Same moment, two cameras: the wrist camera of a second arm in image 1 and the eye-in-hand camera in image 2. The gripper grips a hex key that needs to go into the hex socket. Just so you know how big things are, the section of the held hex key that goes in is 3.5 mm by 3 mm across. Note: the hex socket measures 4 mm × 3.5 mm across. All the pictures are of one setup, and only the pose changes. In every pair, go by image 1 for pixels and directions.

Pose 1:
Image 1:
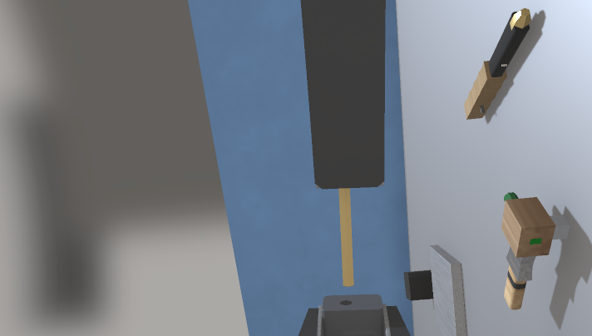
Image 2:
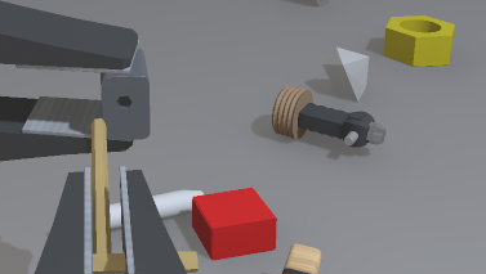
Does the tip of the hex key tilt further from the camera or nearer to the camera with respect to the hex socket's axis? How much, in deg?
Further, 0.2°
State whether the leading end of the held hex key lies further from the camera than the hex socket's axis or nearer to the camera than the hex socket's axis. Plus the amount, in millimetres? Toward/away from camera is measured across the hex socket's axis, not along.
Nearer, 6.5 mm
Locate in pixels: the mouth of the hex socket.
[346, 302]

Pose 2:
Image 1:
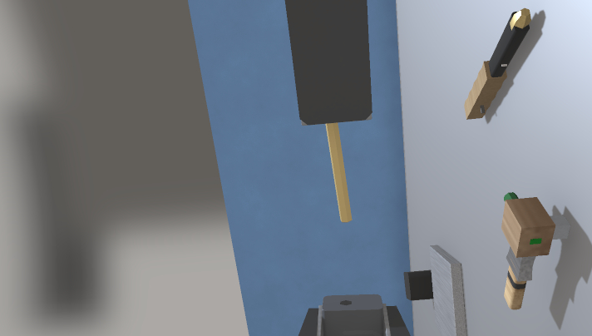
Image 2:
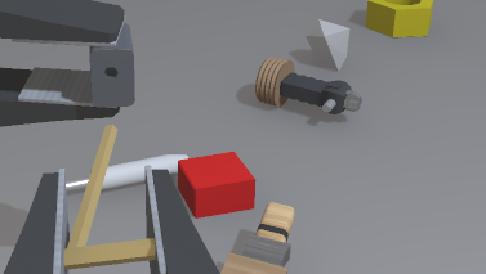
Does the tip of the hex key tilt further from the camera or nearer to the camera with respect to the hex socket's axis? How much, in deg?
Further, 10.0°
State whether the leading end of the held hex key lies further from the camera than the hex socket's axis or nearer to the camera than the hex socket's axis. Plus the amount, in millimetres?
Nearer, 1.0 mm
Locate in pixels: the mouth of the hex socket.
[346, 302]

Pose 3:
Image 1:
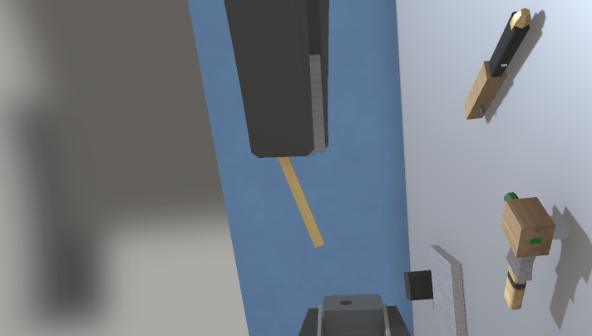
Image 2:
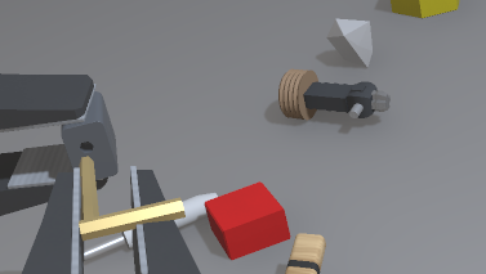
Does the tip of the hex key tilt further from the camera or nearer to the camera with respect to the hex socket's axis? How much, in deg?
Nearer, 7.5°
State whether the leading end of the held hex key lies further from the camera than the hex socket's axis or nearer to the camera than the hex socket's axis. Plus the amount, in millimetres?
Further, 2.2 mm
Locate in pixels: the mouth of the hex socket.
[346, 302]

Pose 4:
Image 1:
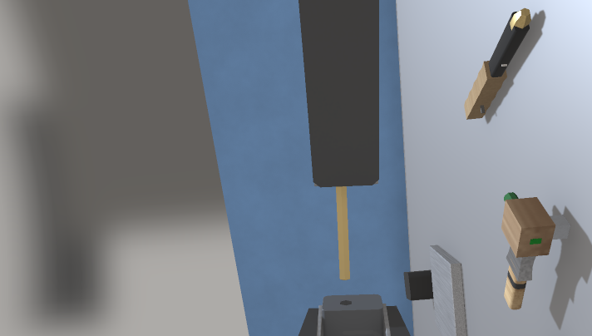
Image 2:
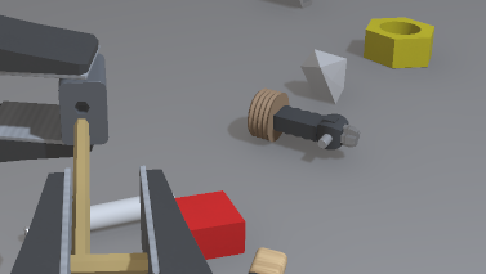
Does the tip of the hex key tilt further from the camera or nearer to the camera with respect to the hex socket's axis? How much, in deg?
0.0°
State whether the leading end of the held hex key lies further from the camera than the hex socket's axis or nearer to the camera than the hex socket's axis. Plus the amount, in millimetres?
0.0 mm
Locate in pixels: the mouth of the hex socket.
[346, 302]

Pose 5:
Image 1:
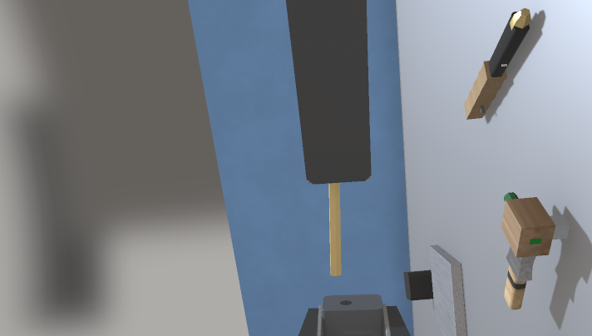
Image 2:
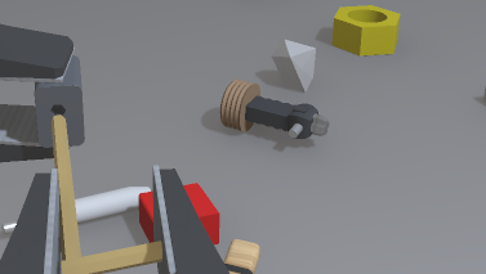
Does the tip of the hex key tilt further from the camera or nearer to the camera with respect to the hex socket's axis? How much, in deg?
Nearer, 2.6°
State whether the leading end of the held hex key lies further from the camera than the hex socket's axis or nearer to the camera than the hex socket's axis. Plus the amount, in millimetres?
Further, 0.3 mm
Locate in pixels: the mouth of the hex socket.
[346, 302]

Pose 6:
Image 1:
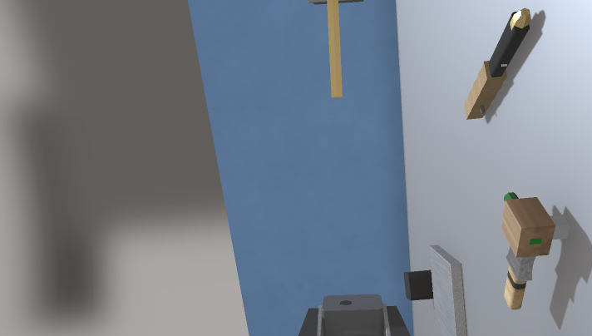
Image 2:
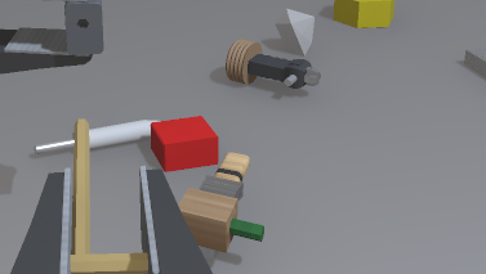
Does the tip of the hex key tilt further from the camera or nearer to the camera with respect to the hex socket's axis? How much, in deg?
Nearer, 0.1°
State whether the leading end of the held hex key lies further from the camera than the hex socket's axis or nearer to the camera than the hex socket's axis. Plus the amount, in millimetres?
0.0 mm
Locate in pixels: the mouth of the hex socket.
[346, 302]
